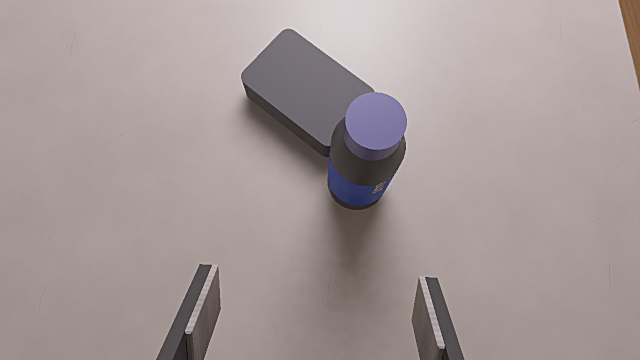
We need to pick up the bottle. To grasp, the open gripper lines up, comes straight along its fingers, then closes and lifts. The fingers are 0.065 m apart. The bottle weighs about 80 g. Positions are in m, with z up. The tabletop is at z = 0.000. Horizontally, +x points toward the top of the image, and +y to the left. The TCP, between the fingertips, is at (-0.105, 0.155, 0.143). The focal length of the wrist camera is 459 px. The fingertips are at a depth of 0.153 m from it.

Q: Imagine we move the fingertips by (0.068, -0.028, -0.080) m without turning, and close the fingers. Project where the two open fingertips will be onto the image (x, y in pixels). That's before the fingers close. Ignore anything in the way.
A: (308, 163) and (428, 169)

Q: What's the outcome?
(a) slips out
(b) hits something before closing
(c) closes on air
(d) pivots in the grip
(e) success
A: e
